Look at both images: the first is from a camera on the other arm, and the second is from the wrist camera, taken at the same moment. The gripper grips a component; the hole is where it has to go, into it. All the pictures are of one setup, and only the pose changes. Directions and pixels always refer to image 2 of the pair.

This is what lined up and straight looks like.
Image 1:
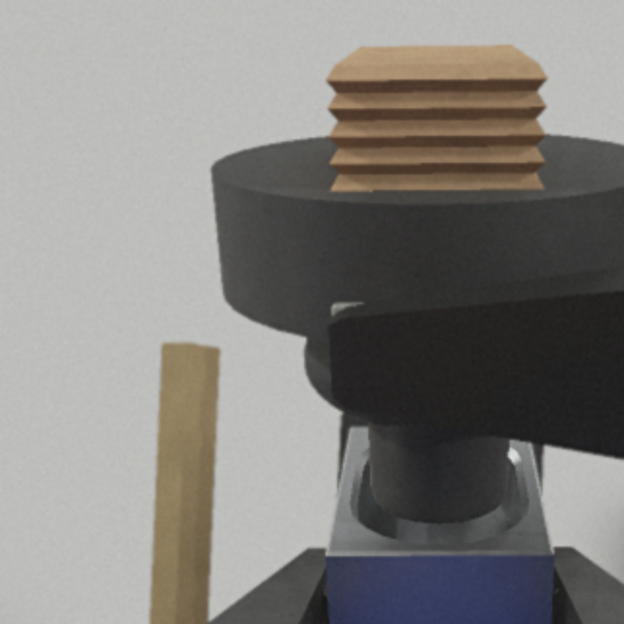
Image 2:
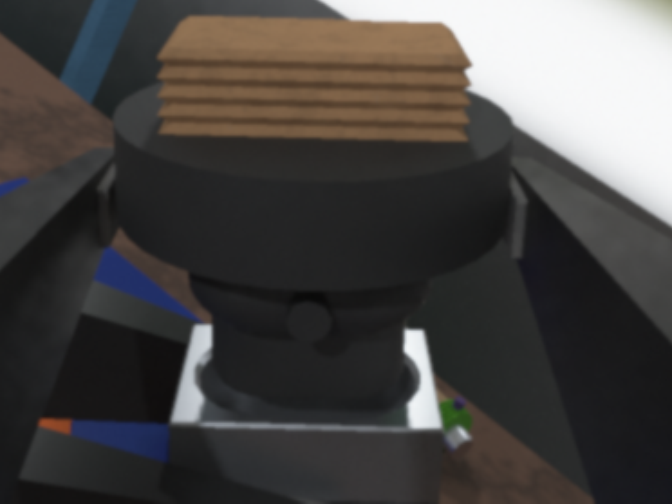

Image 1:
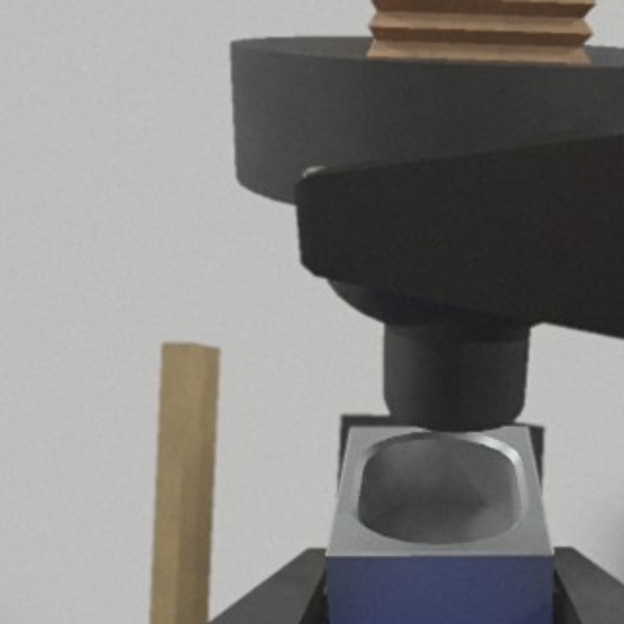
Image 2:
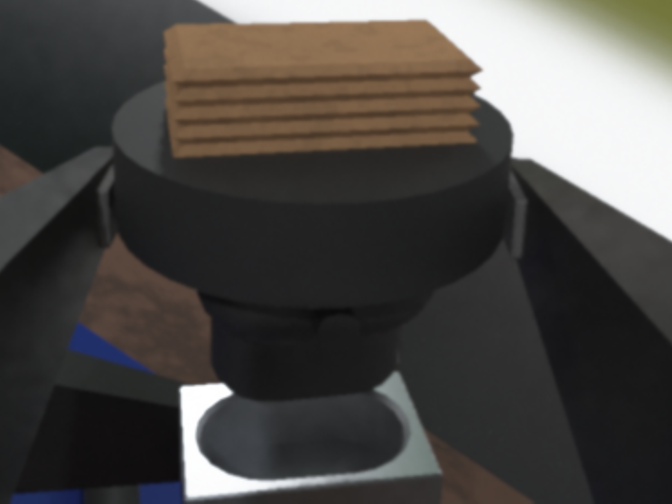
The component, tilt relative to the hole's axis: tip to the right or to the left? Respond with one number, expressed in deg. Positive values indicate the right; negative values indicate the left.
0

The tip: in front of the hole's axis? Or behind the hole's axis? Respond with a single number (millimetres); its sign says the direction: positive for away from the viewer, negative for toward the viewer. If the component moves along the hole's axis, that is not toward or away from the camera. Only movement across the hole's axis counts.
-1.7

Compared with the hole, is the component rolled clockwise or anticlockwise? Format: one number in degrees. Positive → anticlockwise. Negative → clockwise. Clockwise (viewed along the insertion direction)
+2

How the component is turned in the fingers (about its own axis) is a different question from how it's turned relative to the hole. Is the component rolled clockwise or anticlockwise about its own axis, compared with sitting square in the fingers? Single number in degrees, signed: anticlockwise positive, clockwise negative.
+12
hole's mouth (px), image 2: (303, 427)
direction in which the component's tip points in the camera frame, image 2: [-0.03, 0.95, 0.32]

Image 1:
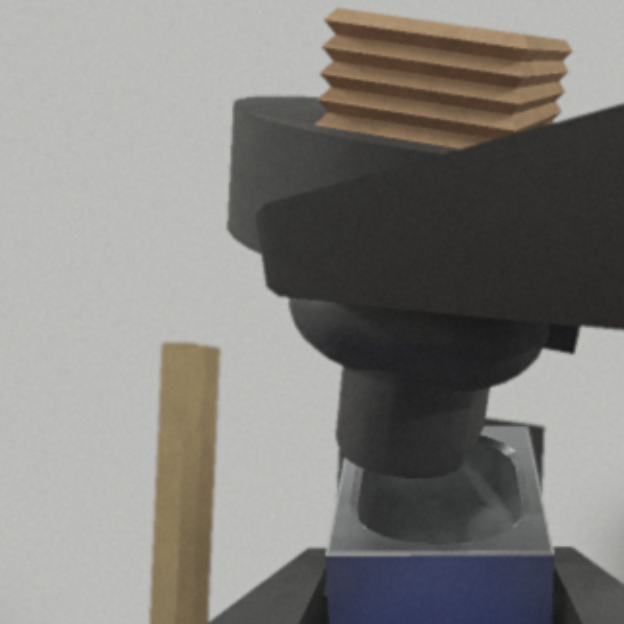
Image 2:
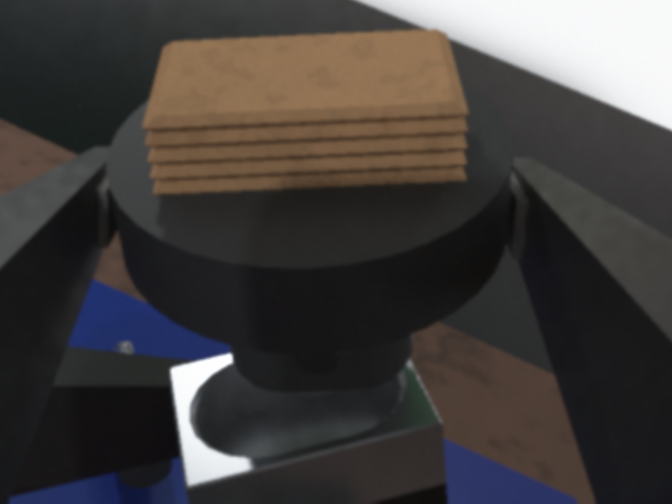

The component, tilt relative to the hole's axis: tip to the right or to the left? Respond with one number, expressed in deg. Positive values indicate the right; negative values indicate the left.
-2

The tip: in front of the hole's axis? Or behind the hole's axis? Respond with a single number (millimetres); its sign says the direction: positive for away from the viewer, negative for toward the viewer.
+4.5

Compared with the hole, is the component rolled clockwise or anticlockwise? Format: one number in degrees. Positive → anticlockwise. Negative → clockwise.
-13

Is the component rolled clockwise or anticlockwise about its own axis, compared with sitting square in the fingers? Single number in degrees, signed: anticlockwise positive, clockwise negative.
+1
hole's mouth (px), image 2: (297, 393)
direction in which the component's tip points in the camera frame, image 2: [0.05, 0.86, 0.50]

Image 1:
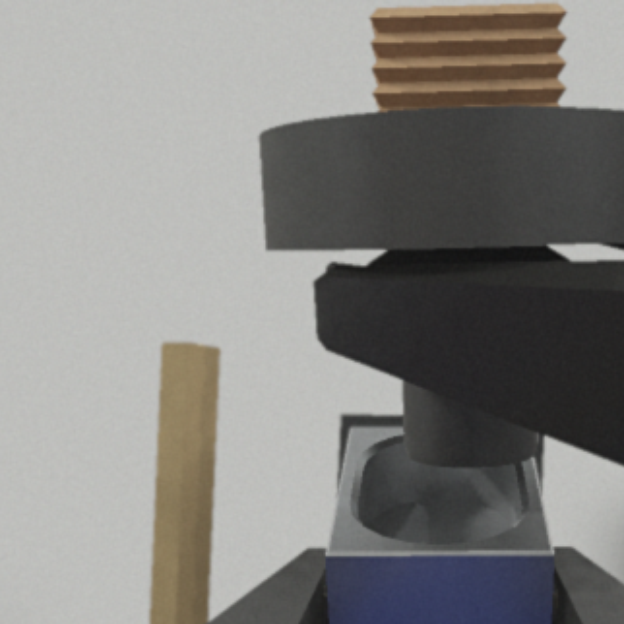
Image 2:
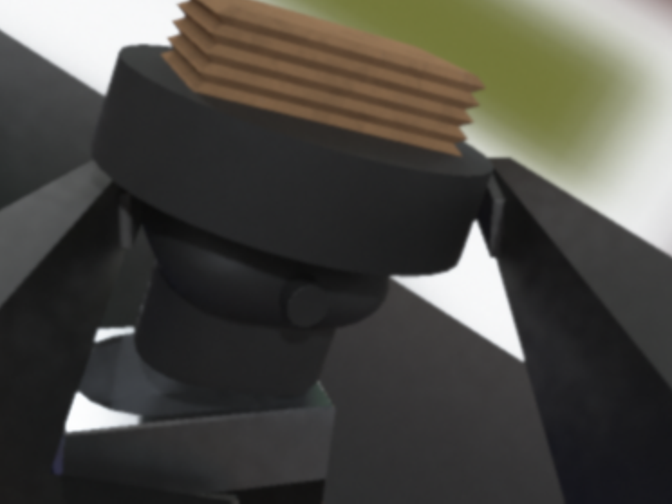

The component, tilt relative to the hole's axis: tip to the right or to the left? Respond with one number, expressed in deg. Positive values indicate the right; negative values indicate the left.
-11

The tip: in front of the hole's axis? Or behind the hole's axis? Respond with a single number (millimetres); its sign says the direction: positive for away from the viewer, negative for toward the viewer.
-2.8

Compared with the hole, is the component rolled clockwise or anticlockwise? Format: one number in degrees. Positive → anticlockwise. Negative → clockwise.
0

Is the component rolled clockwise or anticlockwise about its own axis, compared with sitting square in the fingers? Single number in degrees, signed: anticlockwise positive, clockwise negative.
+21
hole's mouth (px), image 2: (186, 367)
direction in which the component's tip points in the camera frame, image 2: [-0.31, 0.94, 0.13]
